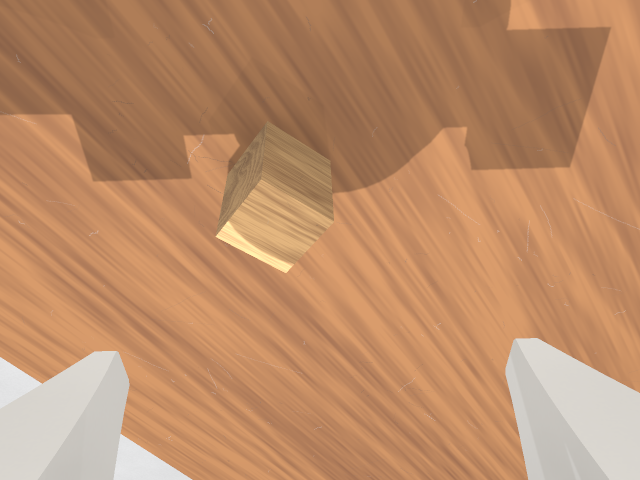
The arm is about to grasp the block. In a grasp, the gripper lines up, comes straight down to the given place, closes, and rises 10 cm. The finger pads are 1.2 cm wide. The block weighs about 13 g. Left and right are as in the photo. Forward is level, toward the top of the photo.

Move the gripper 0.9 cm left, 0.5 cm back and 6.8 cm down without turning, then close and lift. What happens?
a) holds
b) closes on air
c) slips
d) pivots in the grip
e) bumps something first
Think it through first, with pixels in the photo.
Open fingertips: (151, 207) and (421, 199)
Their height above the table: 1.3 cm
Way in: clear.
The fingers overlap it by 2.0 cm from their tips.
Width at the pads: 3.4 cm
Once gripped, the pads press on it head-on.
Weight: about 13 g
Center of mass: (276, 196), 0.5 cm horizontally from the middle of where it's gripped
The pads can hold that.
Answer: a

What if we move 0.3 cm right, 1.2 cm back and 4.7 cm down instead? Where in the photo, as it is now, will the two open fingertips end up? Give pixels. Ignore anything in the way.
(180, 267) and (469, 259)

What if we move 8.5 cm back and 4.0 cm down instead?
(199, 424) and (432, 416)
